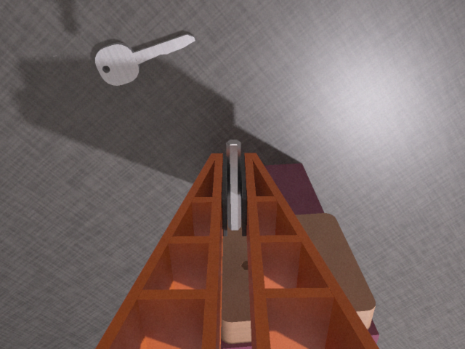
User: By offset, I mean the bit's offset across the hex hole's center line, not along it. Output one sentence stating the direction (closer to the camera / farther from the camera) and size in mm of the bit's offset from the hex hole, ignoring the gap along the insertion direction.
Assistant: The bit is 2.9 mm closer to the camera.
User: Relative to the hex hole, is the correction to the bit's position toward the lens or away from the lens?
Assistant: Away from the lens
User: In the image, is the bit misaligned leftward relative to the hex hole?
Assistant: Yes
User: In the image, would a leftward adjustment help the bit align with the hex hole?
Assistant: No
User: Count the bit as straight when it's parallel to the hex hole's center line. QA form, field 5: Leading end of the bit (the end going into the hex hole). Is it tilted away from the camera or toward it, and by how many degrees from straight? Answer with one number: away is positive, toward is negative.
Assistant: -5.0°
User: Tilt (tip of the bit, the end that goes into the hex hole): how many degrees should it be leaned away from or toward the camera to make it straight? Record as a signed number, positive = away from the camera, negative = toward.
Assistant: 5.0°
